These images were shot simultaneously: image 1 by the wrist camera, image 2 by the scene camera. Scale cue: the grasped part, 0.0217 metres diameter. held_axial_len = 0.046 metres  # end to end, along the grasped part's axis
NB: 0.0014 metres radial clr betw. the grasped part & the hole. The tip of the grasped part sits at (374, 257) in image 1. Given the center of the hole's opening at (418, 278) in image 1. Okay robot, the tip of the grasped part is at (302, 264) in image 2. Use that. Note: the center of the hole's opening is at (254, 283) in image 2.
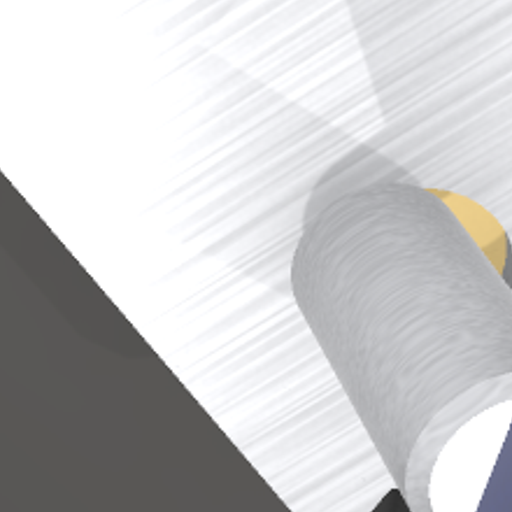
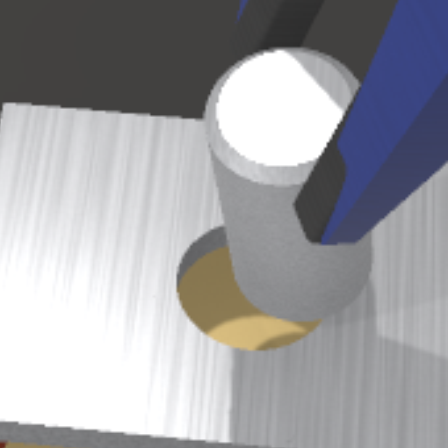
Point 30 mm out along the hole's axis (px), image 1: (457, 405)
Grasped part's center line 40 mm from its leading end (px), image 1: (493, 440)
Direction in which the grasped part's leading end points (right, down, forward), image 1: [-0.37, -0.53, 0.76]
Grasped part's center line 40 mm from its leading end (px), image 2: (287, 130)
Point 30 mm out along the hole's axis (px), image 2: (268, 166)
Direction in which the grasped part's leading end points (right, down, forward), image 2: [0.15, 0.44, 0.88]
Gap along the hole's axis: 0.003 m
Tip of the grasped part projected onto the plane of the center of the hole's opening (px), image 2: (301, 275)
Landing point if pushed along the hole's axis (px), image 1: (371, 246)
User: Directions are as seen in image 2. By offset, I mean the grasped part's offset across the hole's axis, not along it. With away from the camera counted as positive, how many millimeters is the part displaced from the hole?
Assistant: 3 mm
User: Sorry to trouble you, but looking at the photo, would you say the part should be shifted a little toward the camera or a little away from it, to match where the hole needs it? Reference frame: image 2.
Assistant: toward
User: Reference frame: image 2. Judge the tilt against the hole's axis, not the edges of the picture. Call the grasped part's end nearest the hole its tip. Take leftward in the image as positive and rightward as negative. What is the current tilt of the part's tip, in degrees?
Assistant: -7°
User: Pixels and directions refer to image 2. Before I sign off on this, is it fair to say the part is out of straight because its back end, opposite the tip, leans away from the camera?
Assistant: No
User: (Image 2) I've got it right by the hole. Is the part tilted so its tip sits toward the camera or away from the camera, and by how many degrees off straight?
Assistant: Tip away from the camera, 9°
